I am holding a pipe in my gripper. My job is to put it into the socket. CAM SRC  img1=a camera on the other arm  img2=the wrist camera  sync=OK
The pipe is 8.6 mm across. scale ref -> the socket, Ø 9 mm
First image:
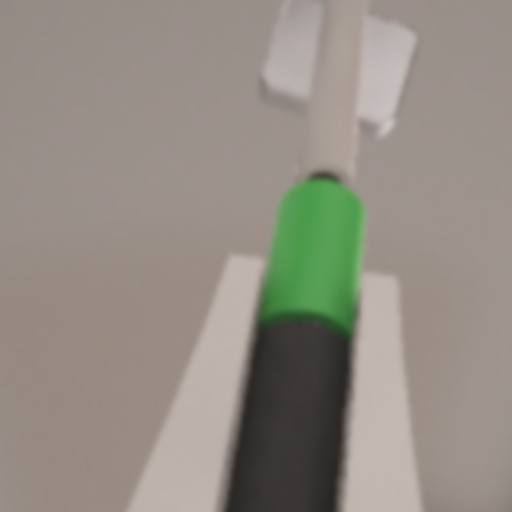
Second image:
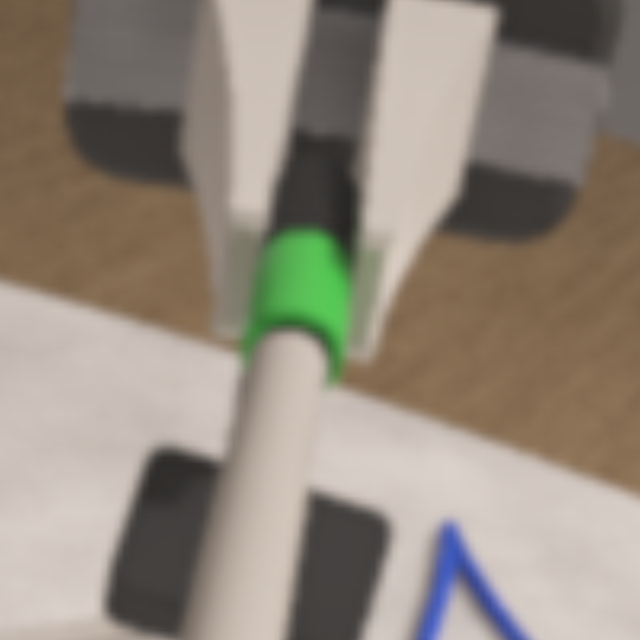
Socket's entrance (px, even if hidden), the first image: (322, 211)
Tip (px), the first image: (323, 184)
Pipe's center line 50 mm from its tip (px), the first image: (343, 23)
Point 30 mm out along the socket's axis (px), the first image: (339, 92)
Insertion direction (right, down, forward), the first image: [-0.07, 0.80, -0.60]
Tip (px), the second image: (287, 366)
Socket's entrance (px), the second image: (291, 357)
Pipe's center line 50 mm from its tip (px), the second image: (239, 603)
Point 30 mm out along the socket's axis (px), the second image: (271, 482)
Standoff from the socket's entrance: 10.6 mm
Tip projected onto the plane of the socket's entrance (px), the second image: (293, 327)
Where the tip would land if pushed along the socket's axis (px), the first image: (316, 232)
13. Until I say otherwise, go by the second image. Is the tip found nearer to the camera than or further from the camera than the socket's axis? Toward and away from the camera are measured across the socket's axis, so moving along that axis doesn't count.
Nearer
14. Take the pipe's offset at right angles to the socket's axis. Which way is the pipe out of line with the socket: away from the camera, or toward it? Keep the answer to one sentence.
It is out of line toward the camera.
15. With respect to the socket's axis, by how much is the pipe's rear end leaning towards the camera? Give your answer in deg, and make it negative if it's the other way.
1
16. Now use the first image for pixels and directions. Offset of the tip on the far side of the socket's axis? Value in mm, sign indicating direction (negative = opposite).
4.0
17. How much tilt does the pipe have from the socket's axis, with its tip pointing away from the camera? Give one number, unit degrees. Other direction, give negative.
-1
